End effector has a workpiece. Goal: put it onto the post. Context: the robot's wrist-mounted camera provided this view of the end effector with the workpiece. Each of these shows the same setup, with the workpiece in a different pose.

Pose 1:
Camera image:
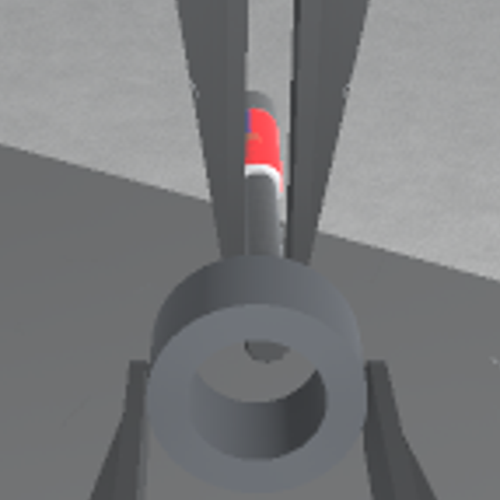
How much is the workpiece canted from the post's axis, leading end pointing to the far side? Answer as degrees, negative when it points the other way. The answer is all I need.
+1.2
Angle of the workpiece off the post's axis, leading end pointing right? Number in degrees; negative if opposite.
+0.9
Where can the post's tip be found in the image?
[267, 344]

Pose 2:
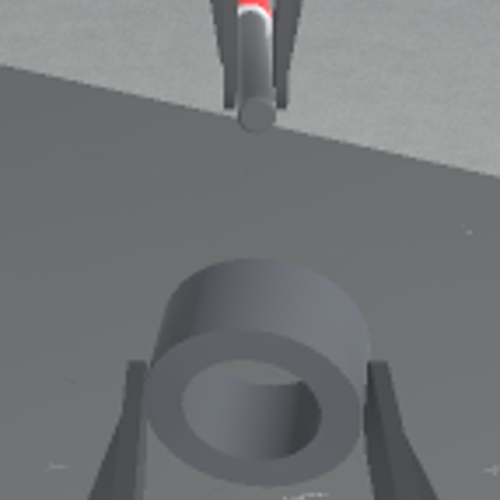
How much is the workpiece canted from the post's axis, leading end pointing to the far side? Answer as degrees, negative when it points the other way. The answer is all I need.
-13.1
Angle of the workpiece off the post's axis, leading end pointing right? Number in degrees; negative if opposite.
+9.8
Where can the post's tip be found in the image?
[257, 116]

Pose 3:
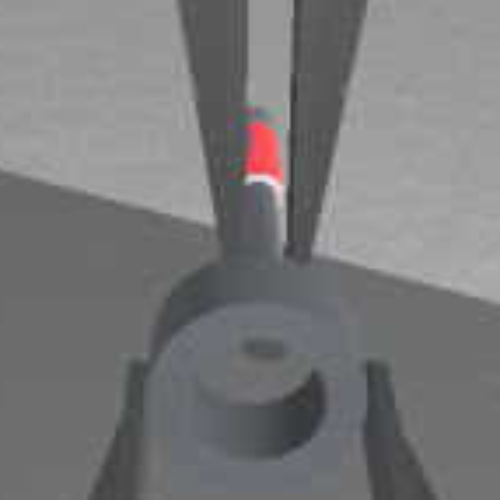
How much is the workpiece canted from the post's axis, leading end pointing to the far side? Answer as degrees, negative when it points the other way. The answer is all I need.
0.0
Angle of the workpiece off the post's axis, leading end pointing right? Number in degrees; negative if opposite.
0.0
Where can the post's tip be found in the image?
[268, 343]

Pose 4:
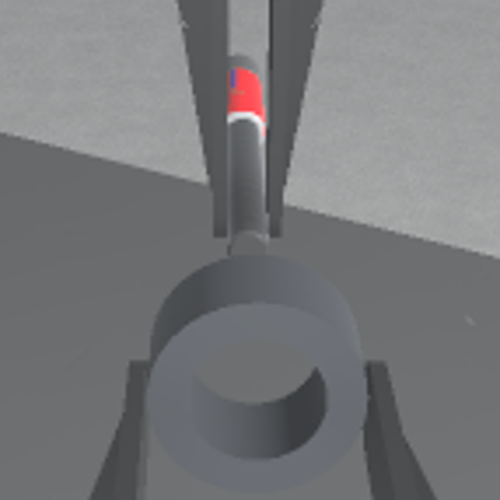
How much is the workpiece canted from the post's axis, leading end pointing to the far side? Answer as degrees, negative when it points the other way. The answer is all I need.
0.0
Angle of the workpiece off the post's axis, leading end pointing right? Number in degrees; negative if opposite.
0.0
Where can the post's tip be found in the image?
[248, 251]

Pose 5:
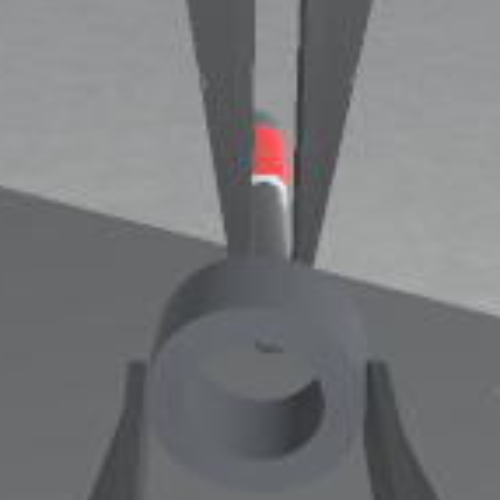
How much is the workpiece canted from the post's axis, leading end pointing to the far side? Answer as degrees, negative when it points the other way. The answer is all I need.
-3.7
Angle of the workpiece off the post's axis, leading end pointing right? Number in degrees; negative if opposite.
+5.4
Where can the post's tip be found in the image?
[274, 335]

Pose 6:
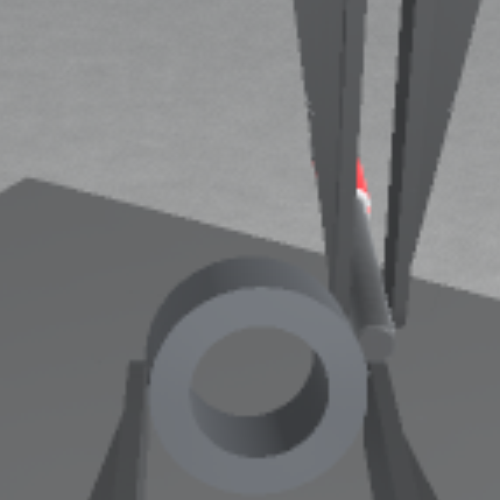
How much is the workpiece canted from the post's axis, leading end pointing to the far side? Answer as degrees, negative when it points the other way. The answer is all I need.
+8.2
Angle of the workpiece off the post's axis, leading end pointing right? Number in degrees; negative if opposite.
-5.4
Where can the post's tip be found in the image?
[375, 345]

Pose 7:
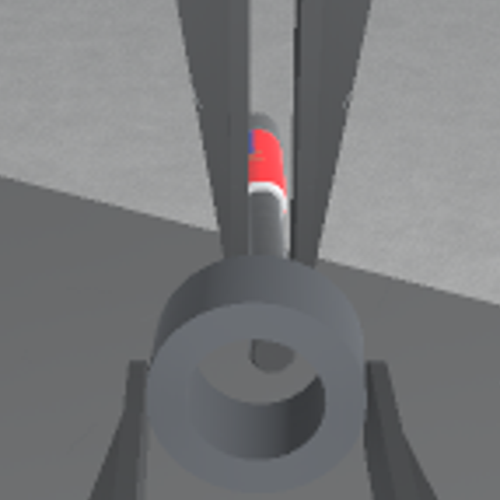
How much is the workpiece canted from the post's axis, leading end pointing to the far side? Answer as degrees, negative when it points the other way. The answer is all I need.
+0.3
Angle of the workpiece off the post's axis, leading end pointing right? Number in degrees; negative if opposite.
+3.5
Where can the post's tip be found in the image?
[273, 354]

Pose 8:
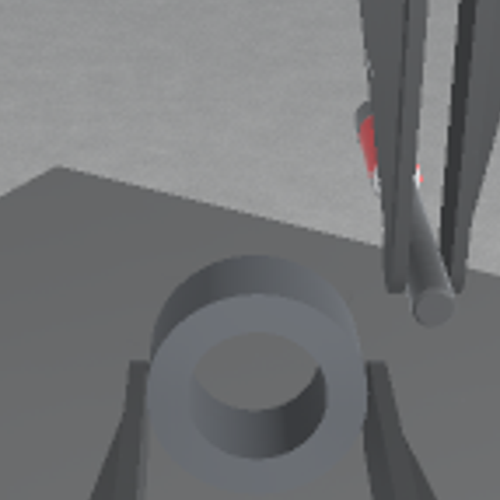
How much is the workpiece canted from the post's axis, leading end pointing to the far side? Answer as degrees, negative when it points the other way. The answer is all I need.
+3.9
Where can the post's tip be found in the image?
[435, 309]
